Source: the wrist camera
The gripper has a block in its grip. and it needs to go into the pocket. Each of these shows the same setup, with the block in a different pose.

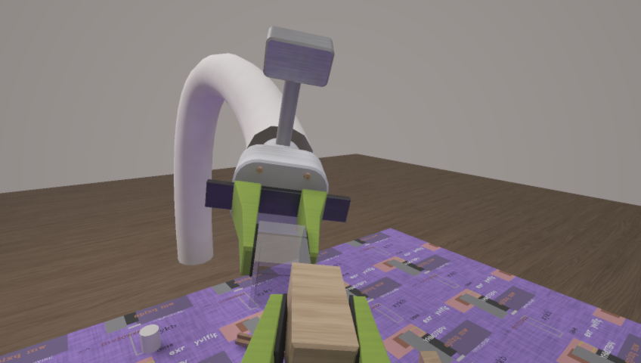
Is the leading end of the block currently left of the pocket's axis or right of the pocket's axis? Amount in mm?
right, 15 mm
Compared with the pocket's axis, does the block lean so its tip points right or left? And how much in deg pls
right, 2°
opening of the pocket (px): [279, 287]

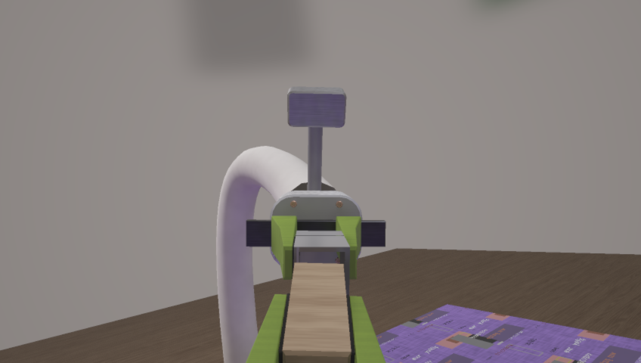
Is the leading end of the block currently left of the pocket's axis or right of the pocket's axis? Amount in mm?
left, 2 mm
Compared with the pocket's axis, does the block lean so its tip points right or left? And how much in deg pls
right, 5°
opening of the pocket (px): [321, 274]

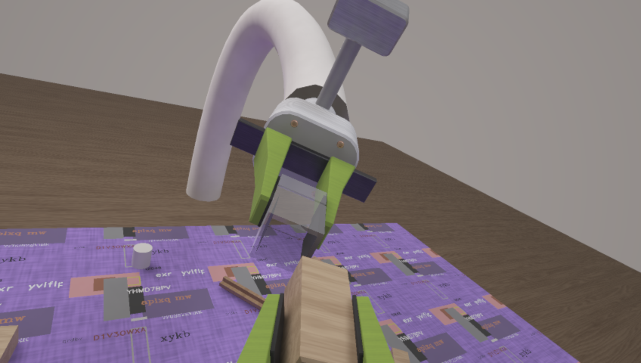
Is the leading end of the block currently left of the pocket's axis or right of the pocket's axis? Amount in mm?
right, 15 mm
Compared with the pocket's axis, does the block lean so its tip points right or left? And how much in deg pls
left, 5°
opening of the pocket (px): [285, 245]

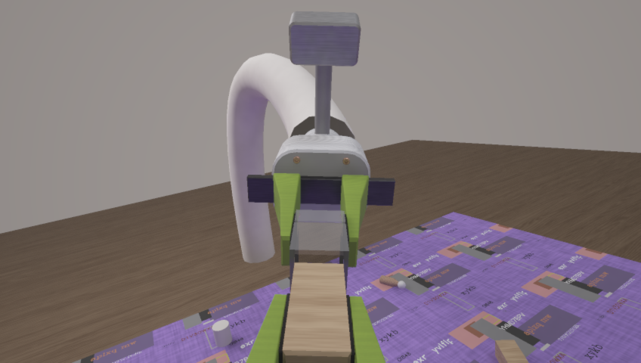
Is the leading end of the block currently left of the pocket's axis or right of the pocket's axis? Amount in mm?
0 mm
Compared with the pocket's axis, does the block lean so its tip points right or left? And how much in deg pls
0°
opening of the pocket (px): [318, 274]

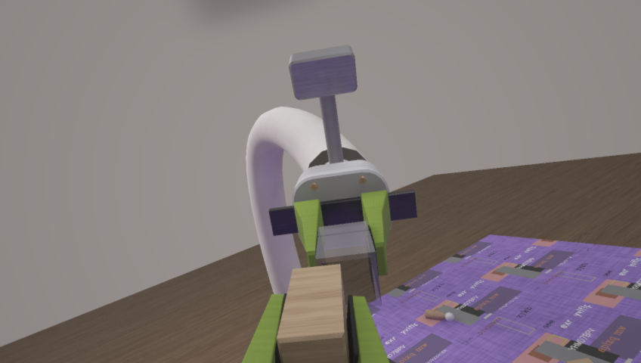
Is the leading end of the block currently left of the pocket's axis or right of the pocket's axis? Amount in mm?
left, 13 mm
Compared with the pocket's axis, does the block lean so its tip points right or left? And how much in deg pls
0°
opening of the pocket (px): [349, 282]

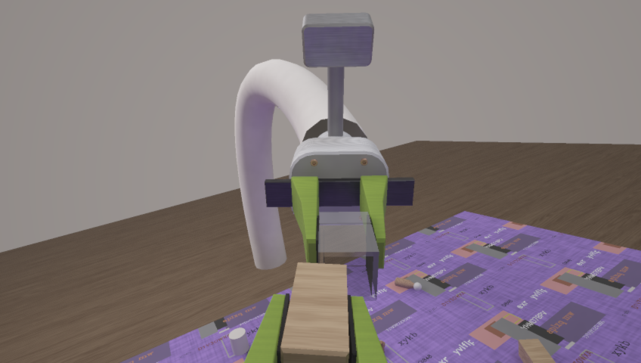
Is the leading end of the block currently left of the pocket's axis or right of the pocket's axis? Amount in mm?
left, 12 mm
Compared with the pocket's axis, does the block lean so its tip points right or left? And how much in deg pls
right, 2°
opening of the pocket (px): [348, 277]

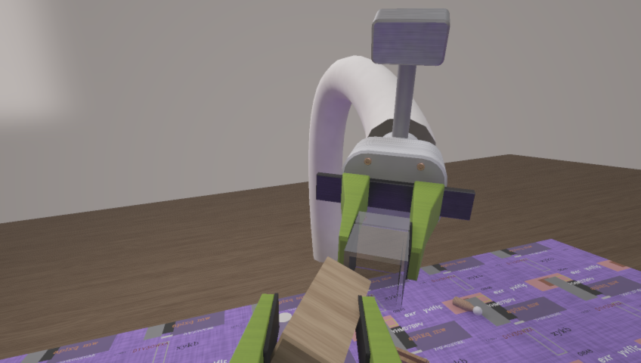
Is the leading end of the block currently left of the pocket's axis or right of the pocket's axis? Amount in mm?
left, 13 mm
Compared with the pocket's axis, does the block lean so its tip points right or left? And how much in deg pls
right, 4°
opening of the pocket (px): [372, 281]
